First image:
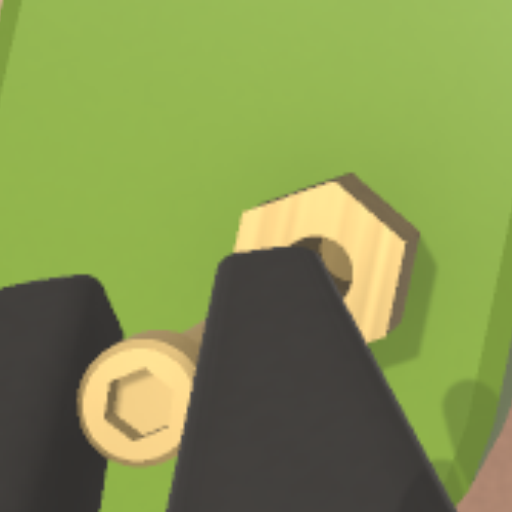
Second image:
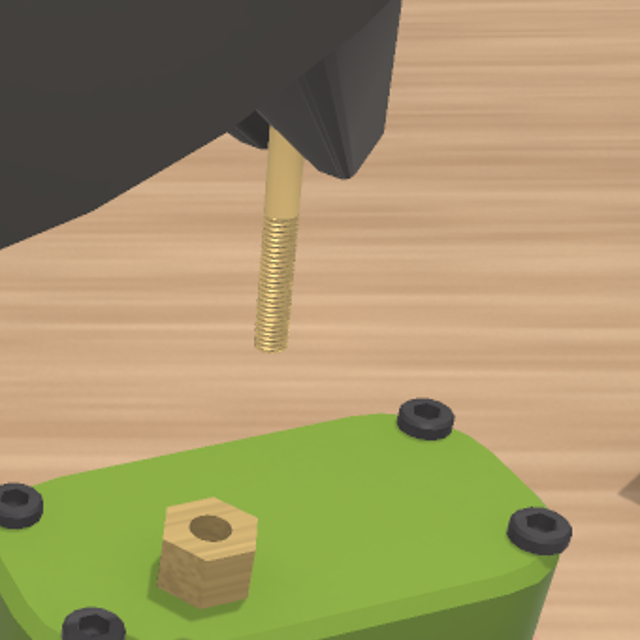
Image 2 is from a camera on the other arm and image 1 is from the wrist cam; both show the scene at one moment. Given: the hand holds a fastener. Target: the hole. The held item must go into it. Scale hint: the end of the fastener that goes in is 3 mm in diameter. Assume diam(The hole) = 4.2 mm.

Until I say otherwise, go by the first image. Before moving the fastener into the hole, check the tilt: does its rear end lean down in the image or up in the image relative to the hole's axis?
down

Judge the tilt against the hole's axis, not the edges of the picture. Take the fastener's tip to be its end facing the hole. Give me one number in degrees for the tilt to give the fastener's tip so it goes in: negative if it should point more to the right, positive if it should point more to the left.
+4°

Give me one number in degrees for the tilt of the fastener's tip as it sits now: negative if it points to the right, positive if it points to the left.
-4°

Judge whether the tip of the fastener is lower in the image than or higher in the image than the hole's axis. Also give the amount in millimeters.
1.2 mm higher

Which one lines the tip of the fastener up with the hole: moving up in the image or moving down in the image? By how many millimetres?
1.2 mm down

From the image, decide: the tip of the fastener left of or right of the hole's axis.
right

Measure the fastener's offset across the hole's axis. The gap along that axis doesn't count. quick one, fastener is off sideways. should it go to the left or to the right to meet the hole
to the left
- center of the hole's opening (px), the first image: (314, 274)
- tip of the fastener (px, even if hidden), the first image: (298, 301)
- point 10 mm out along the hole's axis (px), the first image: (281, 296)
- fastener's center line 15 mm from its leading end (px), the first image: (208, 359)
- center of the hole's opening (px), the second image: (210, 528)
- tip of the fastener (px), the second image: (270, 345)
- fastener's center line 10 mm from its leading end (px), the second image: (278, 244)
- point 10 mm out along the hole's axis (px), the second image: (222, 446)
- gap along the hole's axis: 22.5 mm
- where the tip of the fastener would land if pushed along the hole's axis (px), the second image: (238, 540)
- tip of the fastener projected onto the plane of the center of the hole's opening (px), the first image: (368, 252)
